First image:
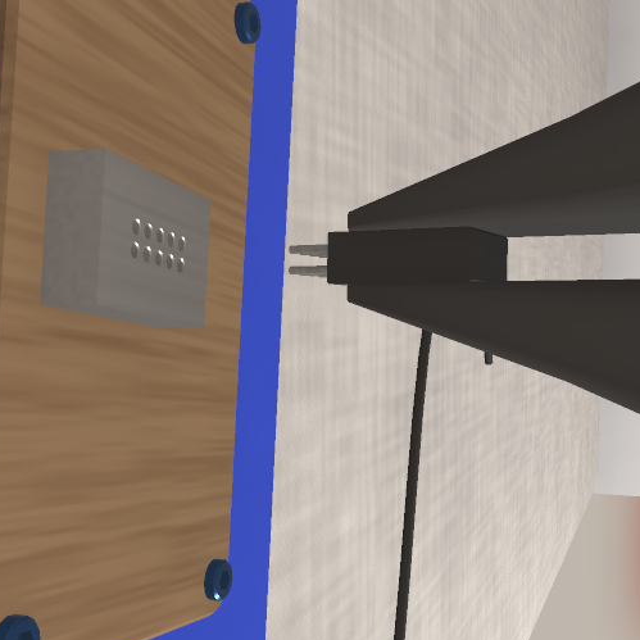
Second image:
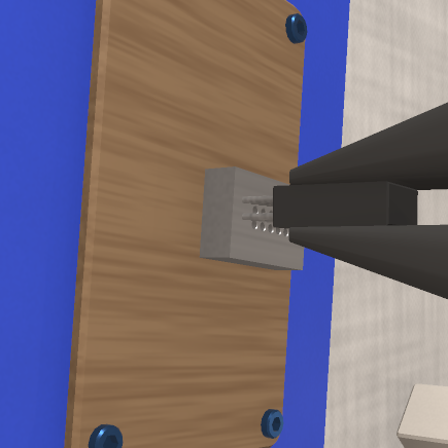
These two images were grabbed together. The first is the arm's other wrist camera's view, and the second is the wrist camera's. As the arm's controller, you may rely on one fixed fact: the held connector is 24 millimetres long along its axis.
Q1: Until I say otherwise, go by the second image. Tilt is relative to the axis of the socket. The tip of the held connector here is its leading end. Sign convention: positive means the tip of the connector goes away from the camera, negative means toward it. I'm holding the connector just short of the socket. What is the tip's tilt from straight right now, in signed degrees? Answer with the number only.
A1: -7
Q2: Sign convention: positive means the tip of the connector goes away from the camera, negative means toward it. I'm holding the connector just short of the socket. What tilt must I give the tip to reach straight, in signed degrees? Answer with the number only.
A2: 7
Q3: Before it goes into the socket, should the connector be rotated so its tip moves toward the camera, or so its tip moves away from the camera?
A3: It should be rotated so its tip moves away from the camera.
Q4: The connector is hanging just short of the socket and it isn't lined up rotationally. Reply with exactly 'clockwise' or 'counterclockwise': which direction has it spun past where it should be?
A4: counterclockwise
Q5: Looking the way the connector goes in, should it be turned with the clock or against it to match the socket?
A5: With it
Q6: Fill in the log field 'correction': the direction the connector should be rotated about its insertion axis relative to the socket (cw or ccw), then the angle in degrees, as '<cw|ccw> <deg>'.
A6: cw 6
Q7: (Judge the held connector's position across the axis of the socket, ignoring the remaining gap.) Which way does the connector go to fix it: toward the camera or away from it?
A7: Away from the camera, 19 mm.
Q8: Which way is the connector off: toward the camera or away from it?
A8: Toward the camera, 19 mm.
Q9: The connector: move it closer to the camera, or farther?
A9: Farther
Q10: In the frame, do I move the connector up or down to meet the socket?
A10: down
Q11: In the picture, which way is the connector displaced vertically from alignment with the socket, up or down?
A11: Up
